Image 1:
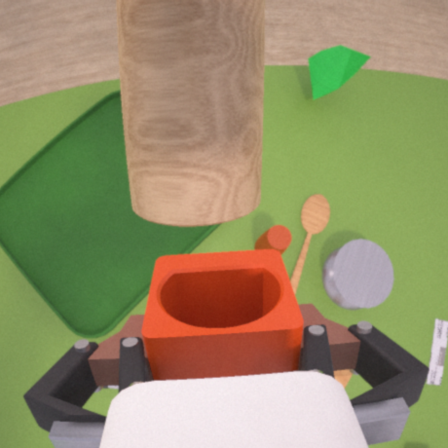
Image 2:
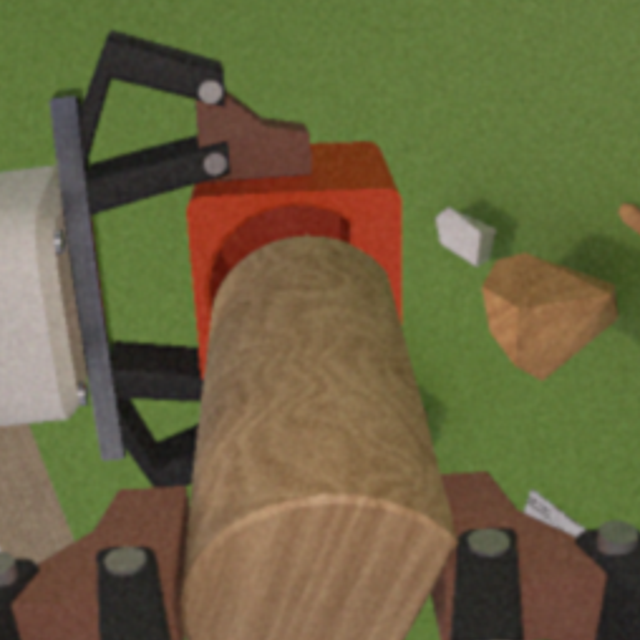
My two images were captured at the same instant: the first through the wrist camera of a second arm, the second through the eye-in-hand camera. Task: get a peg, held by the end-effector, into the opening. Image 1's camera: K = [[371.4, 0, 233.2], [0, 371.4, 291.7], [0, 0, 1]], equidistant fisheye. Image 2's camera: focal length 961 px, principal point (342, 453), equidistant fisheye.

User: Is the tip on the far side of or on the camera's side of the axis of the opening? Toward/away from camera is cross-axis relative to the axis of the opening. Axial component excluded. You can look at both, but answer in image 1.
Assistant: far side
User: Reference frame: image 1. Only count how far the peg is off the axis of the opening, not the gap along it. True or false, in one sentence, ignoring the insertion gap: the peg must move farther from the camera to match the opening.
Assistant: False, it must not move farther from the camera.
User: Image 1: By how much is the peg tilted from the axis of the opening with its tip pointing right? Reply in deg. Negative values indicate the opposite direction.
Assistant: -2
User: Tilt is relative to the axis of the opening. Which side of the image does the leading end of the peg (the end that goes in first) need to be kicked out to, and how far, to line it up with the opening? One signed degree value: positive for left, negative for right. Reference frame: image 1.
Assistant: -2°
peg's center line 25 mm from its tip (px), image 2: (313, 395)
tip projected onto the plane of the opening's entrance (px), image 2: (303, 269)
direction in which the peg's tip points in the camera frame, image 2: [-0.07, -0.56, 0.83]
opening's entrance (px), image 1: (219, 286)
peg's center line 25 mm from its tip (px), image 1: (192, 108)
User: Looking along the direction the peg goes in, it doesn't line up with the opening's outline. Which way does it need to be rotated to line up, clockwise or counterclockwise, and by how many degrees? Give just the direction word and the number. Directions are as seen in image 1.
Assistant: counterclockwise 21
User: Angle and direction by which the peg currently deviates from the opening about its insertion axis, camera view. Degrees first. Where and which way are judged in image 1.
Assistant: 21° clockwise
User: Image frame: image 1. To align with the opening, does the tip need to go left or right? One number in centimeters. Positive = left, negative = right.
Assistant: -0.49
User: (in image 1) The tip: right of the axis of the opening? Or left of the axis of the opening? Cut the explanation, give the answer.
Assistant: left
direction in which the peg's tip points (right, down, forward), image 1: [0.00, 0.82, 0.57]
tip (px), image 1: (196, 200)
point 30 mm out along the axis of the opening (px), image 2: (301, 355)
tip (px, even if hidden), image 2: (307, 324)
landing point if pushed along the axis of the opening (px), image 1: (203, 285)
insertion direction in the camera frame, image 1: [0.03, 0.82, 0.57]
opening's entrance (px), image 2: (298, 291)
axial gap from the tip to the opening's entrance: 2.74 cm
